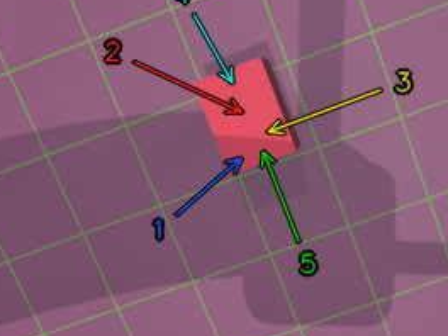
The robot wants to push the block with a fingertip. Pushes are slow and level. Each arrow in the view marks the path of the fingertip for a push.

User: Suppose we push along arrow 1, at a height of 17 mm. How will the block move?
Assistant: It slides, and turns counterclockwise by about 30° (seen from above).
